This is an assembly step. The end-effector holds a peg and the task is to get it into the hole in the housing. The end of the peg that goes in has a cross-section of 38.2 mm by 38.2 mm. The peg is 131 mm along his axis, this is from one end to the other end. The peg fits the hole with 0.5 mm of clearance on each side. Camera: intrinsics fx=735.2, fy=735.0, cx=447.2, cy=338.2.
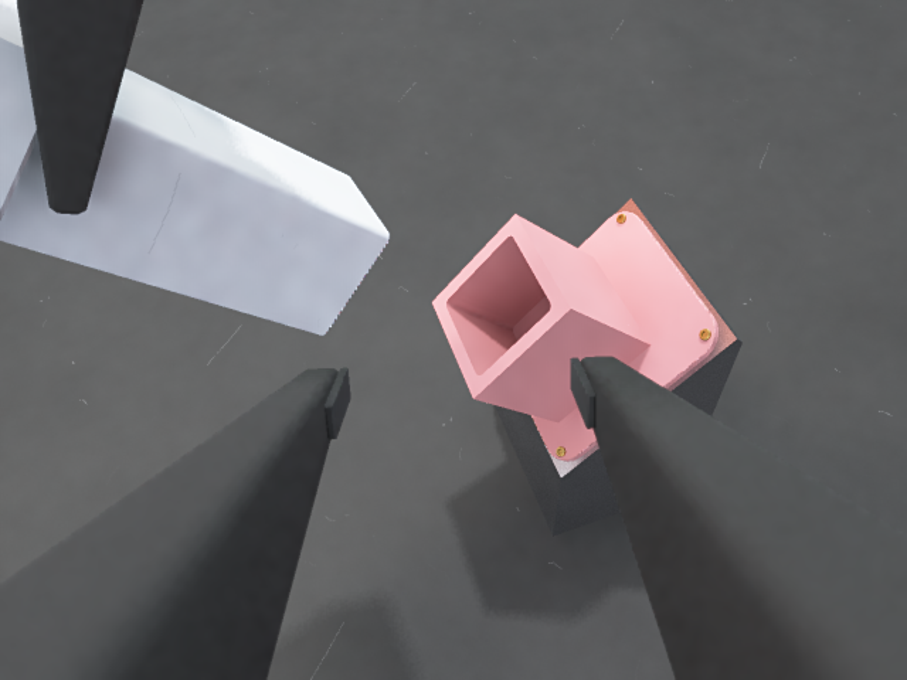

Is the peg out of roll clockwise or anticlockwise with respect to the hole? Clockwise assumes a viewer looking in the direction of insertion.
Anticlockwise
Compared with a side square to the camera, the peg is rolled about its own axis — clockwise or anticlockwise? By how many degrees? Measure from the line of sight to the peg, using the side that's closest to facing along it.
23° clockwise
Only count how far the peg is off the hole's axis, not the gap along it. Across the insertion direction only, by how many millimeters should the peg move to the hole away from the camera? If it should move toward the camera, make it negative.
-2.5 mm
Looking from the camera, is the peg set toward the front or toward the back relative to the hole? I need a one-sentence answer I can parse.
It is set toward the back.
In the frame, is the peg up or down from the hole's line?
It's down from the line in the frame.
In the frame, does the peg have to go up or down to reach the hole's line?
It has to go up in the frame.
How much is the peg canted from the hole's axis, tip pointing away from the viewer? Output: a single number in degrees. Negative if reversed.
0
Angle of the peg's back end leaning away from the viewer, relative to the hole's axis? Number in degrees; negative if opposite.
0
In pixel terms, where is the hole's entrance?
[494, 305]
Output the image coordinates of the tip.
[338, 254]
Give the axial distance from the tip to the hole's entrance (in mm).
67.7
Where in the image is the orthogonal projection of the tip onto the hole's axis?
[347, 244]
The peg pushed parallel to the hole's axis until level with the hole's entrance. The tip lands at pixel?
[486, 313]
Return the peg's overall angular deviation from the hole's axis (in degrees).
0
